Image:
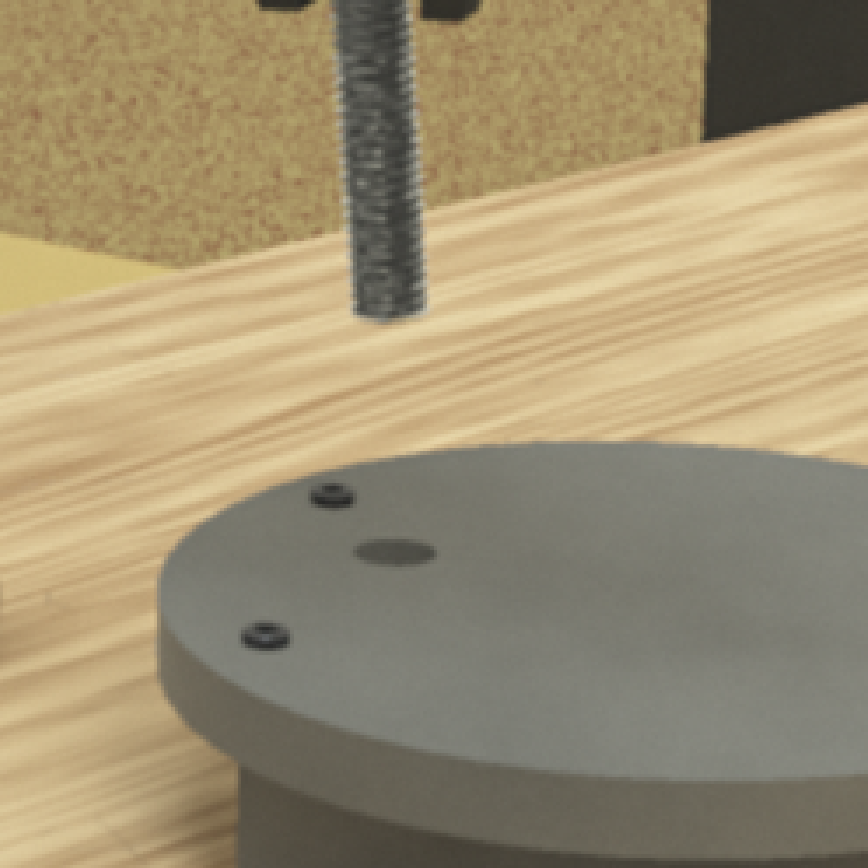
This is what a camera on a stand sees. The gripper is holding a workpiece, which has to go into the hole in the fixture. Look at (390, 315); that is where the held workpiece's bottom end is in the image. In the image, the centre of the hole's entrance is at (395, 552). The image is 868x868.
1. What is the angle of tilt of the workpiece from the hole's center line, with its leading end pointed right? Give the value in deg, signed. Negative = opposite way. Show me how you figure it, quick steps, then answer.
Leading end at (390, 315)
20 mm back along its center line: (377, 110)
If it were straight, that would be at (395, 112)
The difference has a component of 17.6 px left
At about 10.61 px/mm, that's 17.6 / 10.61 = 1.7 mm
Its rear end leans asin(1.7 / 20) = 5° that way, so its leading end points right
Final answer: 5
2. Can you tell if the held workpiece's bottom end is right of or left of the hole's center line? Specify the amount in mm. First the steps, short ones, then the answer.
Leading end at (390, 315), hole at (395, 552)
Gap along the axis ≈ 25.1 mm
Pushed straight in, it lands at (384, 561)
Its miss has a component of 10.5 px left
Scale that way ≈ 10.21 px/mm
Offset = 10.5 / 10.21 = 1.0 mm
Final answer: Left, 1.0 mm
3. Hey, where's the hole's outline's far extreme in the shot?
(395, 538)
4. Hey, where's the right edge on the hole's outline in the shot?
(437, 553)
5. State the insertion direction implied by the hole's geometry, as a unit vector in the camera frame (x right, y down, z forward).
[-0.06, 0.93, 0.36]
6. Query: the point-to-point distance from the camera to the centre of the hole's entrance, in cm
47.6 cm
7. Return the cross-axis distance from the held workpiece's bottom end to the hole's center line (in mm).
3.0 mm
